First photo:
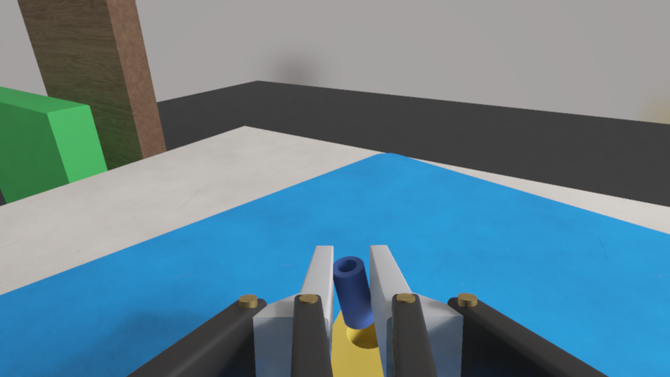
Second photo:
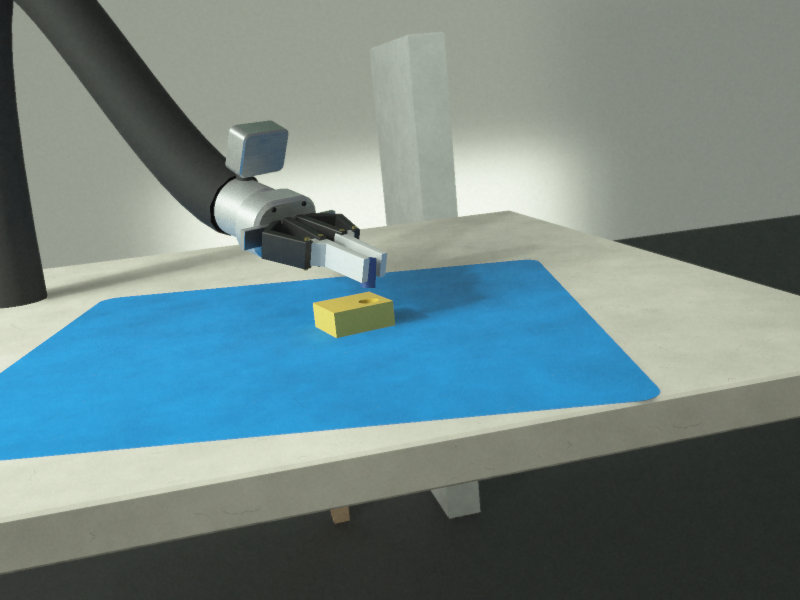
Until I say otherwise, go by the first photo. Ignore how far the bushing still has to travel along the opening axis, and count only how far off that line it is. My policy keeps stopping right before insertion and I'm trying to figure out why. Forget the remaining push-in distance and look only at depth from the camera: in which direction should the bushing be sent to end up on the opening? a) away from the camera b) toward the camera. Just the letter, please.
a
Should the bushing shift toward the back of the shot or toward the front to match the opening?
Toward the back
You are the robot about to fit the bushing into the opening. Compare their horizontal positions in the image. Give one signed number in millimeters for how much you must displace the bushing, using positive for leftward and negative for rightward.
-3.1 mm
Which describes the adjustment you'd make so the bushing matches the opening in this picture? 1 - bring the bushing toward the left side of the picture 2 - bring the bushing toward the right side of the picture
2
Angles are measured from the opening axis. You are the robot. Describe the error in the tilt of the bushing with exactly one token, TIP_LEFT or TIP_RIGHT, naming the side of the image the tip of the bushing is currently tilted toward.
TIP_RIGHT
